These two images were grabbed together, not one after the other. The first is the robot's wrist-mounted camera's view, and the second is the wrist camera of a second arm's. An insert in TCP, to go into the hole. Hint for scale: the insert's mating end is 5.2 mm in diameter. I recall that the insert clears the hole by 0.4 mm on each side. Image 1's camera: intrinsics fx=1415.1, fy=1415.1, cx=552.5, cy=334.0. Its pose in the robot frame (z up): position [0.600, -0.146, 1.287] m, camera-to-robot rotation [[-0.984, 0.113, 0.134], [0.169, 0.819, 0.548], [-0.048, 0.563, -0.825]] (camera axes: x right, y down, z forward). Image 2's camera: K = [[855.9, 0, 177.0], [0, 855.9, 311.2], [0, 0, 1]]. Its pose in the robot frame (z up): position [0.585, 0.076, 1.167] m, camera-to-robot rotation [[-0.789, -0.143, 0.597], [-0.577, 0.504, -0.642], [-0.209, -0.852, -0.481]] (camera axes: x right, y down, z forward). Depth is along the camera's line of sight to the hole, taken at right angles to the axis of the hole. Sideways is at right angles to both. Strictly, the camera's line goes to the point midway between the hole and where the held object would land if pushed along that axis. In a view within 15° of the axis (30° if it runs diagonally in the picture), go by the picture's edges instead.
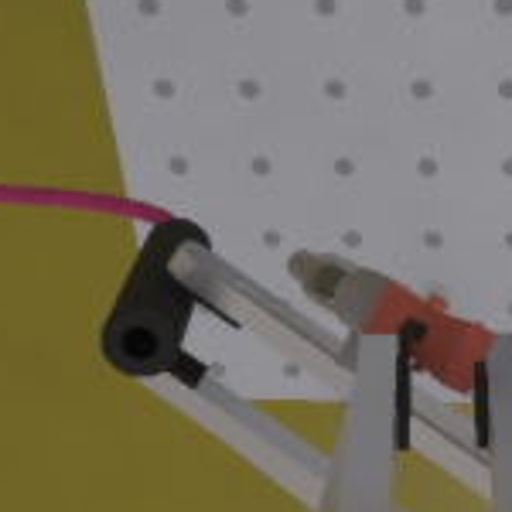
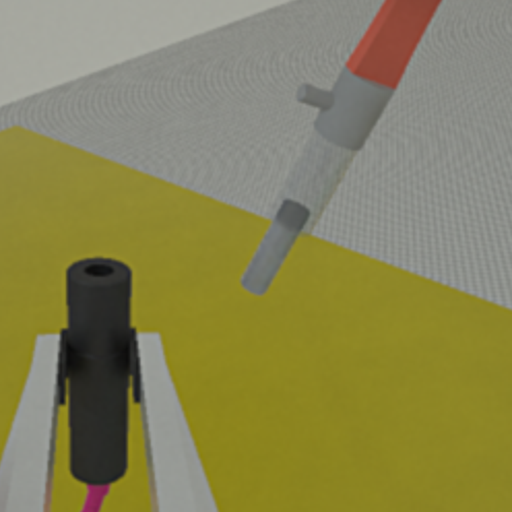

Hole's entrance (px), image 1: [139, 343]
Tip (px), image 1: [302, 265]
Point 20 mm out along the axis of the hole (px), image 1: [118, 393]
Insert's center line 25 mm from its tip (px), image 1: [348, 291]
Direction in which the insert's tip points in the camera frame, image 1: [-0.43, -0.19, 0.88]
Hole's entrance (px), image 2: [99, 270]
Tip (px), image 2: [253, 286]
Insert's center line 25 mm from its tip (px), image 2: [316, 172]
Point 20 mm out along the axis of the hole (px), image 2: [99, 172]
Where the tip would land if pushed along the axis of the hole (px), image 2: [251, 300]
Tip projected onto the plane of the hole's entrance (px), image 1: [303, 259]
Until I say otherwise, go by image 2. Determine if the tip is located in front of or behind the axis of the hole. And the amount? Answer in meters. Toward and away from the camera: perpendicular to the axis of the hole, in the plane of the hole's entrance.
0.010 m in front
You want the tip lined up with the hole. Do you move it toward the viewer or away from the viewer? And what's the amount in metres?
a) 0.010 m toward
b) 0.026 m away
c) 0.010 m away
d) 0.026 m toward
c
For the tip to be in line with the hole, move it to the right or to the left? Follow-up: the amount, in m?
0.029 m left
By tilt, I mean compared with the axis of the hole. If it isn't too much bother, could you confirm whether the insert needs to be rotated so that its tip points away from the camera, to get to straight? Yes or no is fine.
No
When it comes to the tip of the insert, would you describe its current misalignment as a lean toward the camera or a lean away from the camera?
Away
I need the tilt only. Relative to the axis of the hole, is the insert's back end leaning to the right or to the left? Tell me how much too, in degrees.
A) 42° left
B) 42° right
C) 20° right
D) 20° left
C
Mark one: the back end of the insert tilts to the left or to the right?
right
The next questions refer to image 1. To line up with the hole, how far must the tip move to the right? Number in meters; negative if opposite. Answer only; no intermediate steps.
-0.021
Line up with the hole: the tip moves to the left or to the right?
Left
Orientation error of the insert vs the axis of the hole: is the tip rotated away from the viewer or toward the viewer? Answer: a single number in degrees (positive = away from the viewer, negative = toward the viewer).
+16
